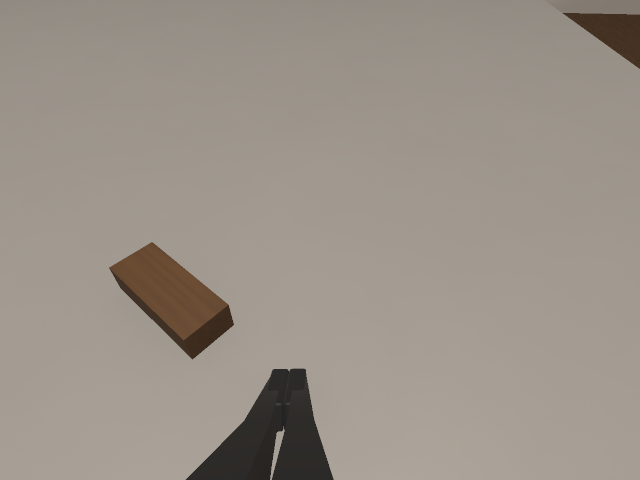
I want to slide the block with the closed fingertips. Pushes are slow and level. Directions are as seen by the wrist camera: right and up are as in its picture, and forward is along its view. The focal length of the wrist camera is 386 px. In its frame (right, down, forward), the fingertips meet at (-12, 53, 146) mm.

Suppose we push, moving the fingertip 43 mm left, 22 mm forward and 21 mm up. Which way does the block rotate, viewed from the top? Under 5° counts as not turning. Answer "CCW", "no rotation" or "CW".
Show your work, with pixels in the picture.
The push goes from (289, 380) to (193, 313).
In the picture, it goes mostly left.
The center of mass is at (170, 295).
The push's line passes through the center of mass.
Pushing left, through the center of mass, slides it with almost no turn.
Answer: no rotation
